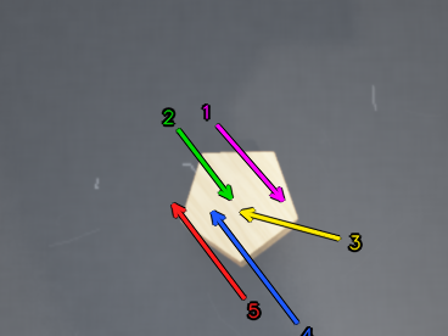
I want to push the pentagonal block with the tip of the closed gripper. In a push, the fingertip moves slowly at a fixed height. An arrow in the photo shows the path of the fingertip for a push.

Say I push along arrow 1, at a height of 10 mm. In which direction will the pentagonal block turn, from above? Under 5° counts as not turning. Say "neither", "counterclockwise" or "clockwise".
clockwise
